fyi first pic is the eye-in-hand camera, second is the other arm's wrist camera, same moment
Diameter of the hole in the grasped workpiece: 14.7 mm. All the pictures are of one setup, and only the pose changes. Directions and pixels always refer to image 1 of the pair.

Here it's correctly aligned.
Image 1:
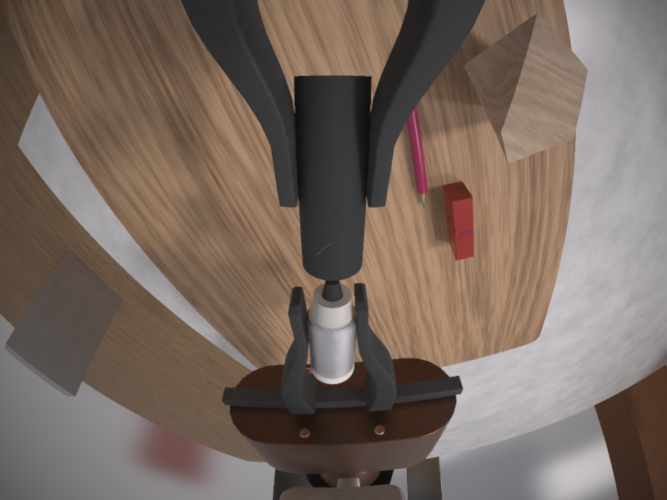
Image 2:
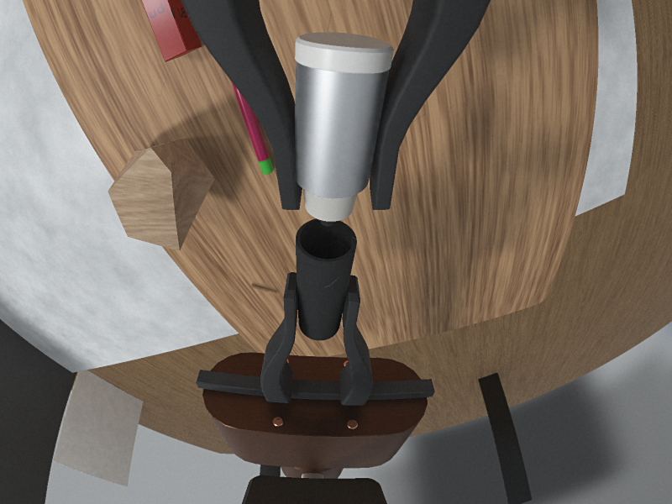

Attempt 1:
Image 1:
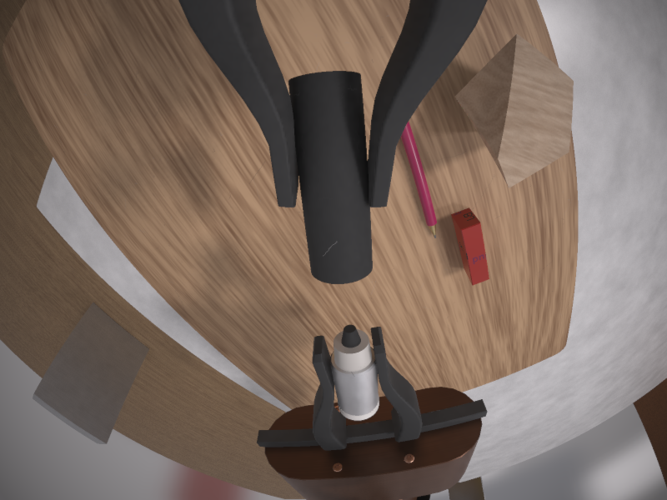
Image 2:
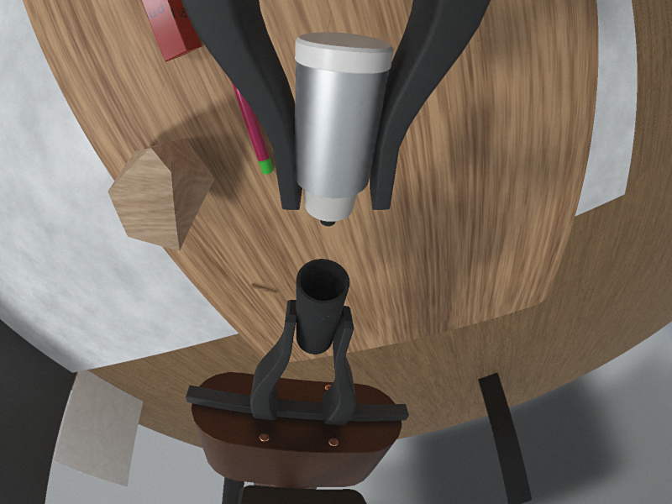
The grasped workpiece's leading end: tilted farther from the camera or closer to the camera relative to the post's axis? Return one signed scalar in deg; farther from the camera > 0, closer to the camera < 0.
-3
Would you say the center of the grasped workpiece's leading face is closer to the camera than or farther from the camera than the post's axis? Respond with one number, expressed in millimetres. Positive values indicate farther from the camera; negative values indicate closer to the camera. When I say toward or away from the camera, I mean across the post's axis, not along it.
-1.9
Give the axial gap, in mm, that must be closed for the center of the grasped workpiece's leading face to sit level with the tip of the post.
24.1 mm

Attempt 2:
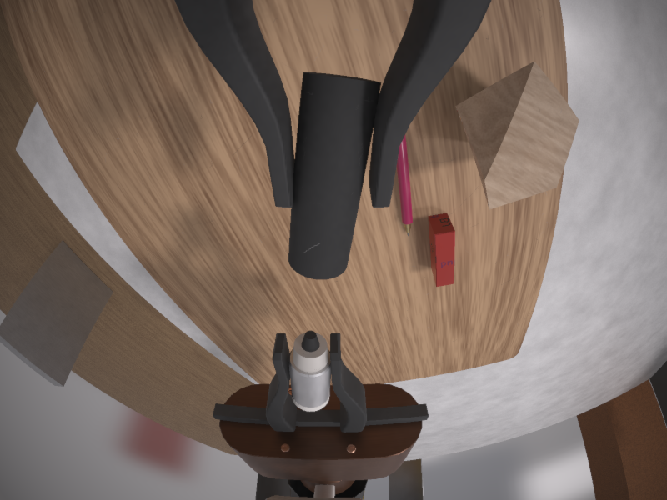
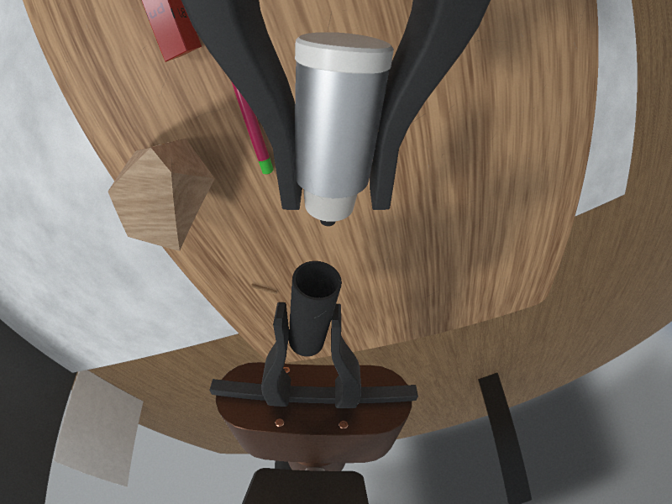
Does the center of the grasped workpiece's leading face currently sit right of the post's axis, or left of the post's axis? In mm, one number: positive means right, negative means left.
1.9
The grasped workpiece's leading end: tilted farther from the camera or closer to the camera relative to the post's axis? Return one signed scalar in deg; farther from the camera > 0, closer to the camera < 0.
1
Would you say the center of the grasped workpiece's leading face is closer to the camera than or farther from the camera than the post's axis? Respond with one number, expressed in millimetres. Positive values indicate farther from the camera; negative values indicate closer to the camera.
2.4
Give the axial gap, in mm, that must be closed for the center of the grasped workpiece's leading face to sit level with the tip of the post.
30.2 mm

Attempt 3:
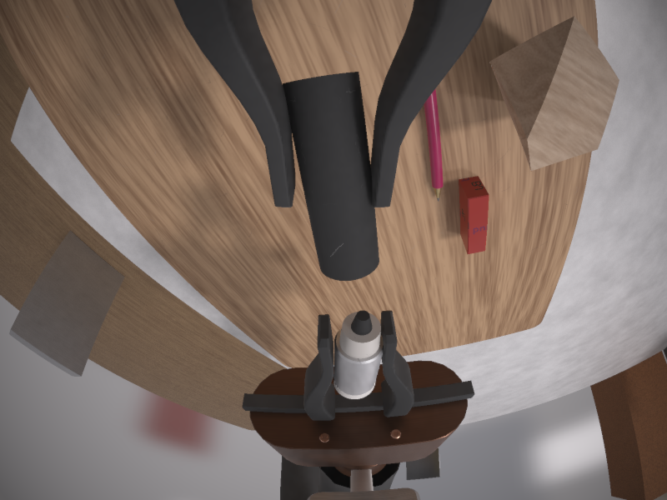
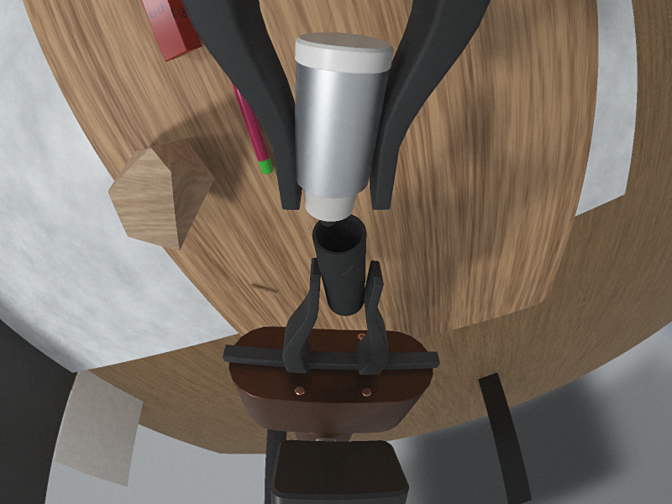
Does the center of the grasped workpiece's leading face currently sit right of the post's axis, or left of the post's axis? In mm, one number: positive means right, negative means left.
-5.2
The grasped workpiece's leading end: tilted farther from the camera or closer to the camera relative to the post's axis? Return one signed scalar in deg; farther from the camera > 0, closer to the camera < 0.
-6
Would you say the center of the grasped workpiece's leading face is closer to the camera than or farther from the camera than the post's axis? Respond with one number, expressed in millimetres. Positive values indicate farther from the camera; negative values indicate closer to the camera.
8.2
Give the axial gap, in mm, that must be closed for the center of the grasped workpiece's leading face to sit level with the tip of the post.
13.1 mm

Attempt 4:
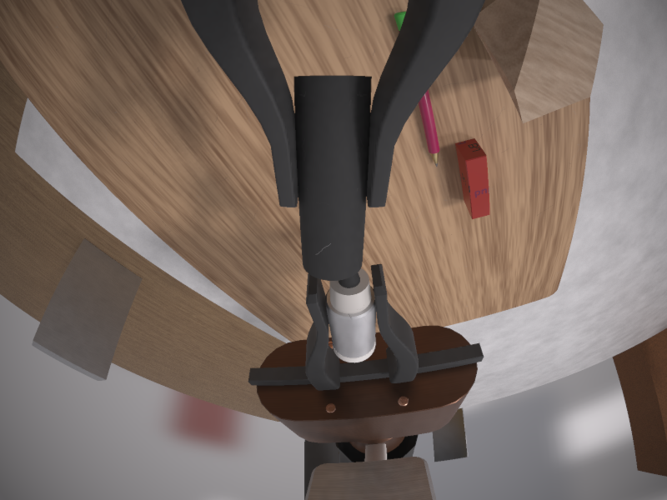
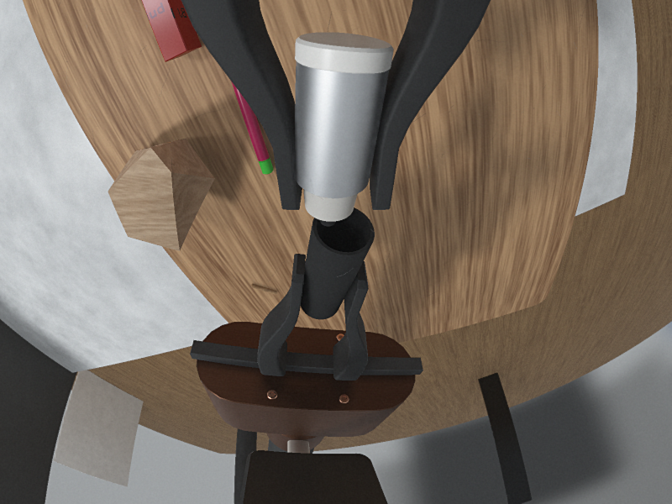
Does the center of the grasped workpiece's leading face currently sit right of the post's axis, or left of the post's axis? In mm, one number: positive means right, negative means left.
-4.4
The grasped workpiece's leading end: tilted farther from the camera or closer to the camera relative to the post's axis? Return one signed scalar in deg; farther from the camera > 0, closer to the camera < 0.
-8
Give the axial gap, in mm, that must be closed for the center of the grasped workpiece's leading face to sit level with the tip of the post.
2.3 mm

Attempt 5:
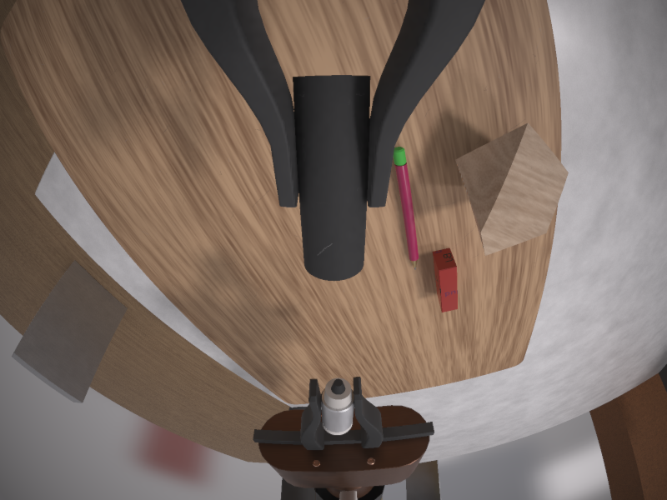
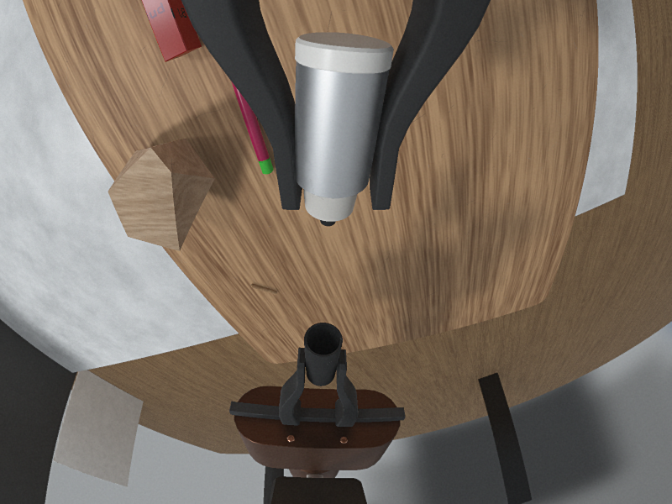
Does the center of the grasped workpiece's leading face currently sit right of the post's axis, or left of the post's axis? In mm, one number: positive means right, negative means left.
-2.2
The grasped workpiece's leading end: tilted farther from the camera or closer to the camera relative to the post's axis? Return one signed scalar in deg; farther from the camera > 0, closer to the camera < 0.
0
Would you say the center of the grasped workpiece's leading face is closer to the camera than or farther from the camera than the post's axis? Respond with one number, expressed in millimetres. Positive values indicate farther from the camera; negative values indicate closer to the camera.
-2.7
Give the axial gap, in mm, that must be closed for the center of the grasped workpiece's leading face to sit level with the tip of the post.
68.5 mm
